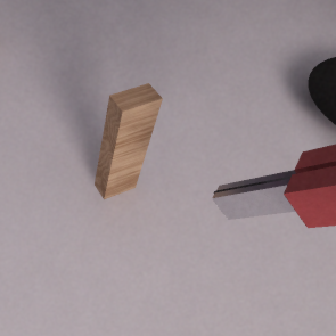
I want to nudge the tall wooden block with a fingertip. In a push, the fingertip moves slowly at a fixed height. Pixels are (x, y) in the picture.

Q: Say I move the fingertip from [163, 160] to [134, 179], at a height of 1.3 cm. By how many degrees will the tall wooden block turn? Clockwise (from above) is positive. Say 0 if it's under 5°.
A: 16
